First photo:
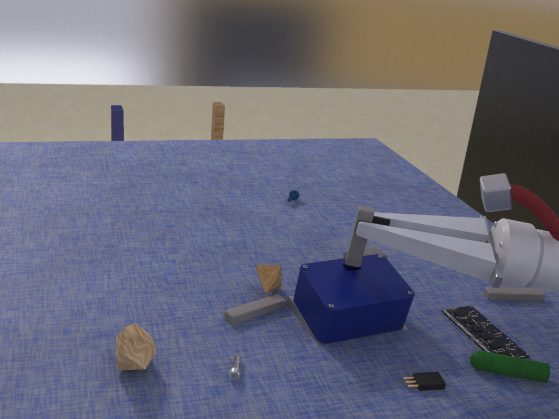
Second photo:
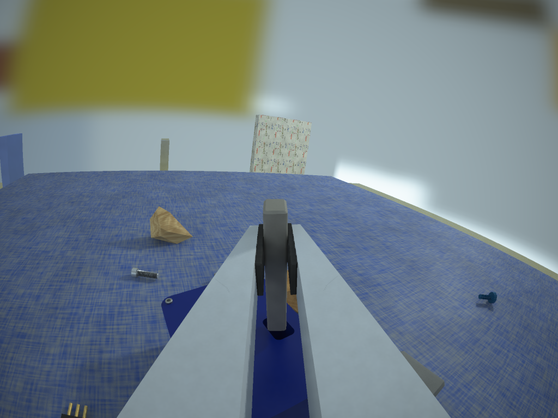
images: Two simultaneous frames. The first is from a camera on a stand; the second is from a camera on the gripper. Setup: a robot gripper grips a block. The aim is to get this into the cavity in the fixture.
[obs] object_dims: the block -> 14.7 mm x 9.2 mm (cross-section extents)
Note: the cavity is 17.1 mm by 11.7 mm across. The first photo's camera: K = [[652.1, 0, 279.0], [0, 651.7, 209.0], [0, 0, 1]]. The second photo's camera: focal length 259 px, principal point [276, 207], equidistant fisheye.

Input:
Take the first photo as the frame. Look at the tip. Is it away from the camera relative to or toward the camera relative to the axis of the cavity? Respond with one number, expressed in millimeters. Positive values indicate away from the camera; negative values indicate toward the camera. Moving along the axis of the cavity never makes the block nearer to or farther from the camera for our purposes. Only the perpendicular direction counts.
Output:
-0.7

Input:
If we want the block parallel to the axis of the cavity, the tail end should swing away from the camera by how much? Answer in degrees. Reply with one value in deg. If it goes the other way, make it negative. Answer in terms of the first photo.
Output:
-1
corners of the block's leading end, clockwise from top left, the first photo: [346, 260], [359, 263], [359, 267], [346, 264]
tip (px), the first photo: [352, 263]
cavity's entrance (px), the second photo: [278, 326]
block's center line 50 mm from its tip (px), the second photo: [275, 236]
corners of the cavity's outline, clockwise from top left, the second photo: [260, 320], [279, 312], [296, 332], [277, 341]
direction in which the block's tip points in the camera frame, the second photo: [0.01, 0.93, 0.37]
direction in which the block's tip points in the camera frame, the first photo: [-0.14, 0.84, 0.52]
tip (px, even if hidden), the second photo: [276, 321]
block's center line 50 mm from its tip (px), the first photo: [363, 221]
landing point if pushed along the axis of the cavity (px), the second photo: [276, 326]
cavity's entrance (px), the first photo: [351, 266]
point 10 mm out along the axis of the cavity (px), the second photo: [277, 313]

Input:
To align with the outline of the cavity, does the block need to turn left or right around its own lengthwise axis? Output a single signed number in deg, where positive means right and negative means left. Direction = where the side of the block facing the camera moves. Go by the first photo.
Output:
+30
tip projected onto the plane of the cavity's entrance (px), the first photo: [352, 267]

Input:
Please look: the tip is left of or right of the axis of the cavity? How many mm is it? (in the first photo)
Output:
right, 0.2 mm

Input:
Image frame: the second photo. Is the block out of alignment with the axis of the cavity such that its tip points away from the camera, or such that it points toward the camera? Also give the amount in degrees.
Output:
toward, 1°

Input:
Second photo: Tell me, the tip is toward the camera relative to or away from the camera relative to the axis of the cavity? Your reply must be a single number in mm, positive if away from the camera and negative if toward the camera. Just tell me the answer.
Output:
-0.1
